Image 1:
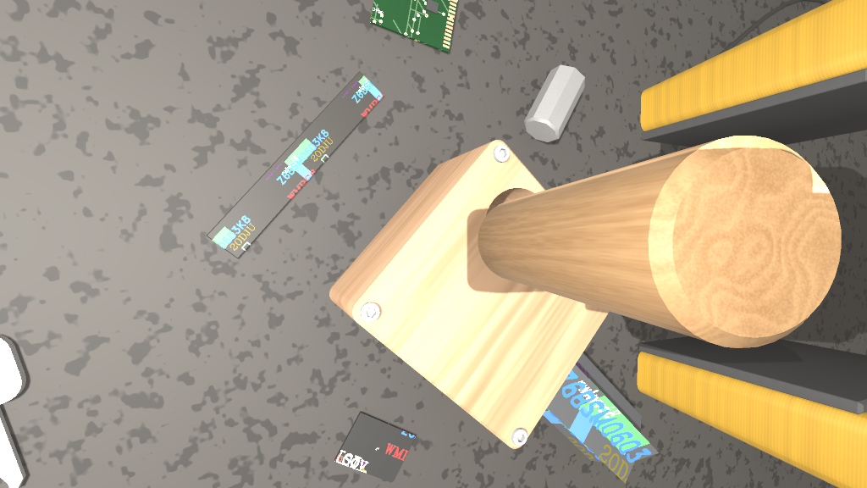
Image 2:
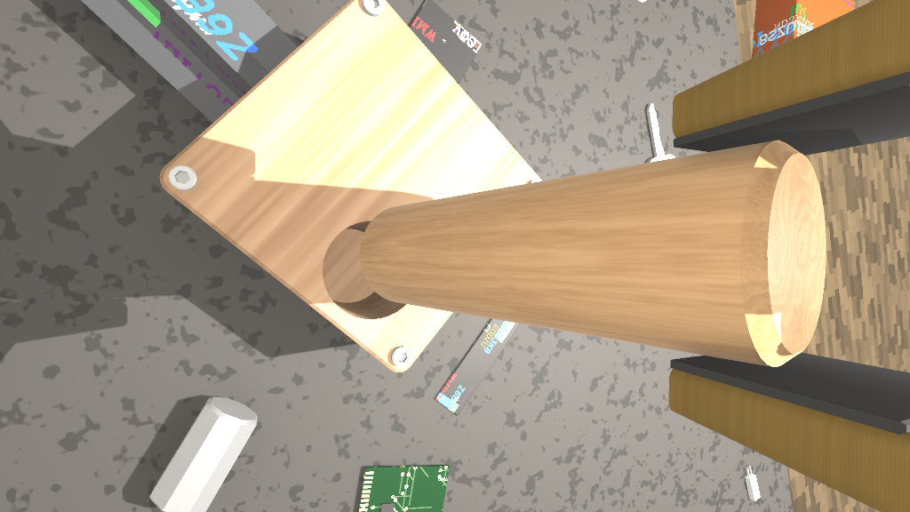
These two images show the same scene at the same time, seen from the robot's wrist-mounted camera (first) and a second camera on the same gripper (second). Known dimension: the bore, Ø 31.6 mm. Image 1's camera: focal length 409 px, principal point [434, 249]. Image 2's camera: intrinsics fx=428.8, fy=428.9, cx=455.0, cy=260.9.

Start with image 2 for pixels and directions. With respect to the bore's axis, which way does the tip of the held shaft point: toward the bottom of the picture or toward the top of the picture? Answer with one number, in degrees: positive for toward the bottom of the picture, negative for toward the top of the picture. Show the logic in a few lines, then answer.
Tip at [401, 254]
50 mm back along its center line: [519, 254]
If it were straight, that would be at [468, 255]
The difference has a component of 0.9 px toward the top of the picture
At about 4.74 px/mm, that's 0.9 / 4.74 = 0.2 mm
Its tail end leans asin(0.2 / 50) = 0° that way
Final answer: 0
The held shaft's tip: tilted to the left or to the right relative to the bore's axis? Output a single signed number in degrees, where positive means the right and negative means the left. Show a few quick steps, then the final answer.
Tip at [401, 254]
50 mm back along its center line: [519, 254]
If it were straight, that would be at [468, 255]
The difference has a component of 54.3 px to the right
At about 4.18 px/mm, that's 54.3 / 4.18 = 13.0 mm
Its tail end leans asin(13.0 / 50) = 15° that way, so its tip points to the left
Final answer: -15
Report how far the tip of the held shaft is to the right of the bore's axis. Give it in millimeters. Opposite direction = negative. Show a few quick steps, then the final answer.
Tip at [401, 254], bore at [373, 270]
Gap along the axis ≈ 7.5 mm
Pushed straight in, it lands at [394, 254]
Its miss has a component of 21.0 px to the right
Scale that way ≈ 3.04 px/mm
Offset = 21.0 / 3.04 = 6.9 mm
Final answer: 6.9
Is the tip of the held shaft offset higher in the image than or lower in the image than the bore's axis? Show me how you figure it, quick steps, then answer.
Tip at [401, 254], bore at [373, 270]
Gap along the axis ≈ 7.5 mm
Pushed straight in, it lands at [394, 254]
Its miss has a component of 15.7 px toward the top of the picture
Scale that way ≈ 3.09 px/mm
Offset = 15.7 / 3.09 = 5.1 mm
Final answer: Higher
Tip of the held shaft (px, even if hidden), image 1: [515, 240]
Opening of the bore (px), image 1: [519, 227]
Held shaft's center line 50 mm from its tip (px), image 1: [580, 241]
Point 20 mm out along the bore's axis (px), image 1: [551, 226]
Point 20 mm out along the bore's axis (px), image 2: [389, 272]
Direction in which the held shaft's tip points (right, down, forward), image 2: [-0.62, -0.01, 0.79]
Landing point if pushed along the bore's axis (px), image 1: [504, 240]
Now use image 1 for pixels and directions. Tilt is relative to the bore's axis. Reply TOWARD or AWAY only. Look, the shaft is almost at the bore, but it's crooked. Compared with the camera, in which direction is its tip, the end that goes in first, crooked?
AWAY
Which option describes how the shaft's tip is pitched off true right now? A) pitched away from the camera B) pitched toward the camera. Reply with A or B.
A
